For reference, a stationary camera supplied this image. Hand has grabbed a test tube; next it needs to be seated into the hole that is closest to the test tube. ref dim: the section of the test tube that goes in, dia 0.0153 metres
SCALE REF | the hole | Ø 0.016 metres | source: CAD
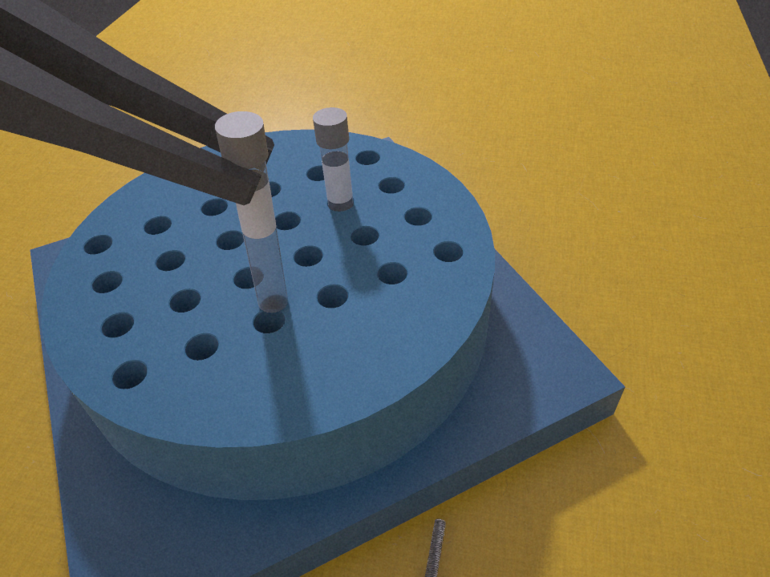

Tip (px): (273, 302)
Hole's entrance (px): (269, 320)
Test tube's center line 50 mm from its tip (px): (259, 230)
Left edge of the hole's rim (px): (253, 324)
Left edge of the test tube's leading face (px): (260, 305)
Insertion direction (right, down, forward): [0.05, 0.69, 0.72]
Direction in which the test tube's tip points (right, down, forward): [-0.01, 0.67, 0.74]
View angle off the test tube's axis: 42°

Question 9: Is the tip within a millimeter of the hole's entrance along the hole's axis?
Yes
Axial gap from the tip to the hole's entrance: 0.6 mm
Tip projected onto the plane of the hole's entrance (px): (273, 303)

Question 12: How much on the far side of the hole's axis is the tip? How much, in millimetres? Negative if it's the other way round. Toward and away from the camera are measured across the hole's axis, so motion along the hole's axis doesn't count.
10.8

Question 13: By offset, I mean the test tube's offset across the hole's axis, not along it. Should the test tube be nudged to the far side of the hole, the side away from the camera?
No

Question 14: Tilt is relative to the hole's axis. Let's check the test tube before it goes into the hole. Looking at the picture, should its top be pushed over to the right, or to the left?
Left

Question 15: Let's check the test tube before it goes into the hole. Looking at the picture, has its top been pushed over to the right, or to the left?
Right

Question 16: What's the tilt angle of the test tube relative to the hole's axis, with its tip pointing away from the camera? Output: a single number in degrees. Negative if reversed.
3

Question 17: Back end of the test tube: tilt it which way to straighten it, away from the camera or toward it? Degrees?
Away from the camera, 3°

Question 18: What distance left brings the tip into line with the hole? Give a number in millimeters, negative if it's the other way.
4.4

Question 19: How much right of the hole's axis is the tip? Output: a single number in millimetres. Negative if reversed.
4.4
